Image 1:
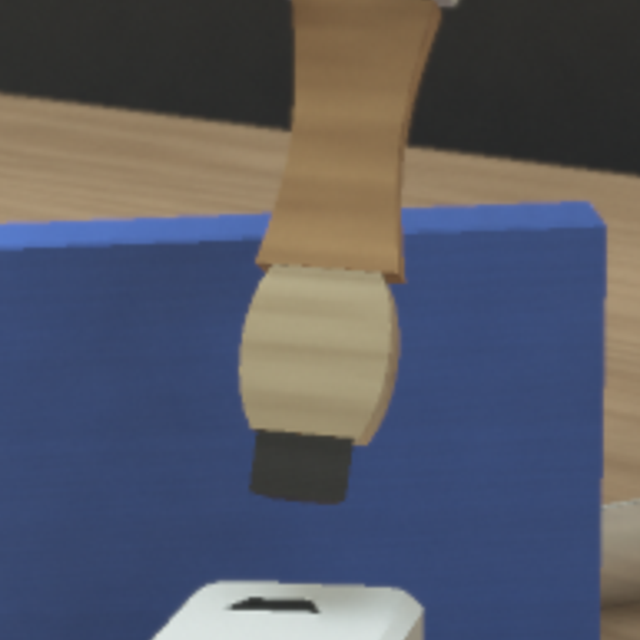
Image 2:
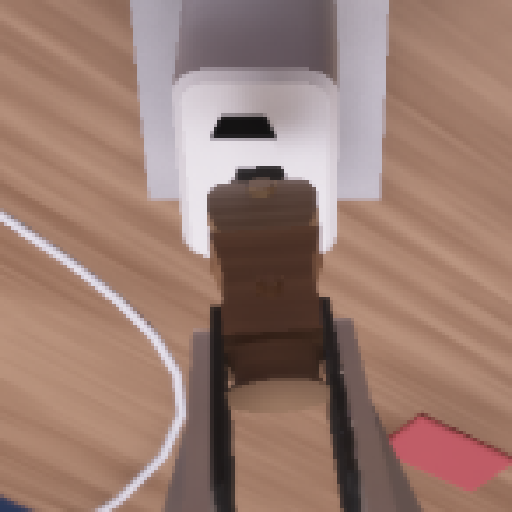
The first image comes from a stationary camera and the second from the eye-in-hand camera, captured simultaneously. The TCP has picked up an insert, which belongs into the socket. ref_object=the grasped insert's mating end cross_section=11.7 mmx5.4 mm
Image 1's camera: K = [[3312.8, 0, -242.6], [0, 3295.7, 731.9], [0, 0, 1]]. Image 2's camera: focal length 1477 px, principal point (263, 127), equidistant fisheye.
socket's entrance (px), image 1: (275, 604)
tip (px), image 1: (300, 499)
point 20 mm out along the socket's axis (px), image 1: (273, 445)
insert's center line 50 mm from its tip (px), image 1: (355, 91)
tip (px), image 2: (259, 180)
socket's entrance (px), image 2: (243, 126)
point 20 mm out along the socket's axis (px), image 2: (239, 206)
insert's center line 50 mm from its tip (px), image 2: (271, 317)
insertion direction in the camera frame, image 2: [0.02, -0.66, 0.75]
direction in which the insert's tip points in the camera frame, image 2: [-0.04, -0.35, 0.94]
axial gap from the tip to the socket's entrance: 1.3 cm
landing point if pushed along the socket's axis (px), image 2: (261, 128)
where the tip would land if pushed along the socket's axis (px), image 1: (301, 606)

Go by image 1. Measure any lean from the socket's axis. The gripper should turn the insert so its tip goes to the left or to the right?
So the tip goes to the right.

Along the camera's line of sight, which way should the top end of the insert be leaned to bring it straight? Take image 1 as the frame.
Toward the camera

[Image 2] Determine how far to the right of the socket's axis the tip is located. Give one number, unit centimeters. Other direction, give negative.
0.3
